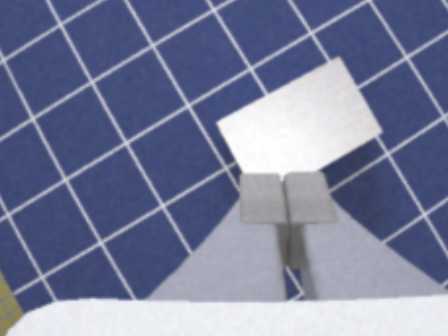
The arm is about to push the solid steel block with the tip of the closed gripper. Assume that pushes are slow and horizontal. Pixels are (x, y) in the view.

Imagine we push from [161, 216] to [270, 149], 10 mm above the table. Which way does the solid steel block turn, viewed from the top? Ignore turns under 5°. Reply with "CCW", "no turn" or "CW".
no turn
